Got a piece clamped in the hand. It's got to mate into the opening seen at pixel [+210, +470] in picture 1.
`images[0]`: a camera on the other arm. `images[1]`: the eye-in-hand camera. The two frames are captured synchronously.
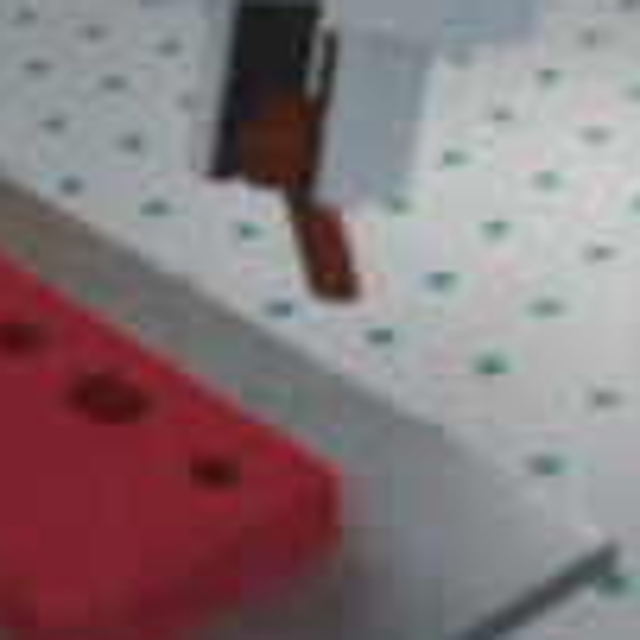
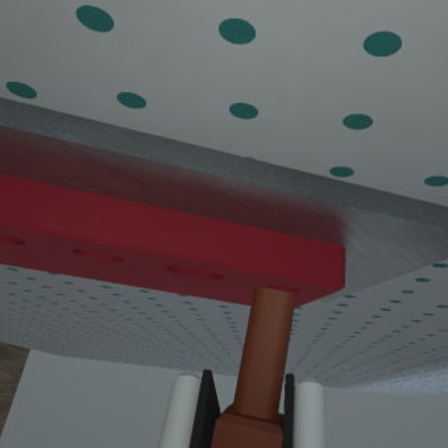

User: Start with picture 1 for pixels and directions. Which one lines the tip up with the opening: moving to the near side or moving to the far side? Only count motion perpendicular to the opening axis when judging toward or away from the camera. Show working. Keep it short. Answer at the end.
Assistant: Picture 1: tip at (335, 292), opening at (210, 470)
Picture 2: tip at (275, 290), opening at (283, 289)
Let g be the gap along the axis, d the offset away from picture 1's camera, and s the offset to the right in picture 1
s ≈ 19.2 mm
In picture 1 it looks 23.0 mm out along the axis: 0.81 g + 0.58 d - 0.03 s = 23.0
In picture 2 it looks 0.4 mm out along the axis: 0.98 g - 0.17 d - 0.12 s = 0.4
Solving: g = 7.9 mm, d = 29.6 mm
So: near side

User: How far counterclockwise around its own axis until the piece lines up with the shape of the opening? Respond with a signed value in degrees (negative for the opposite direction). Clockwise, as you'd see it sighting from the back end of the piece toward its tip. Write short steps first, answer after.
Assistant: Across its tip, its midline runs from (311, 288) to (360, 296)
Matched to the opening, that would run from (317, 282) to (353, 302)
So it's rolled about 21° counterclockwise
So: -21

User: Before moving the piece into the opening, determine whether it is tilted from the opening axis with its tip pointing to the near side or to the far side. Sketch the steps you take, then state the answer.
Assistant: If it were straight, the piece would be seen about 59° from end-on
It's seen about 54° from end-on
Its back end leans 59 - 54 = 5° to the near side, so its tip points to the far side
So: far side

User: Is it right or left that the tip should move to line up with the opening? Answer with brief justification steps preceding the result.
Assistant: Tip at (335, 292), opening at (210, 470)
Gap along the axis ≈ 7.8 mm
Pushed straight in, it lands at (338, 338)
Its miss has a component of 139.3 px right
Scale that way ≈ 7.25 px/mm
Offset = 139.3 / 7.25 = 19.2 mm
So: left

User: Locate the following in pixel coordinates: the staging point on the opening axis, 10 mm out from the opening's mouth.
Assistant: (203, 407)

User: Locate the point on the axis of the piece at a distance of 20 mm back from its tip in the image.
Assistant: (304, 177)

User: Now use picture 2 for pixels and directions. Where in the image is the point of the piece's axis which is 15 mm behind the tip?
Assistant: (260, 378)

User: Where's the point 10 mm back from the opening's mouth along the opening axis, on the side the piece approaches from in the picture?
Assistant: (279, 329)

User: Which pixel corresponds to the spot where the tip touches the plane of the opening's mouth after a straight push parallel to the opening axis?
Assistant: (279, 249)

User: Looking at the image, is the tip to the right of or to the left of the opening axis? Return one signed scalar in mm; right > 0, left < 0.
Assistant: -1.6
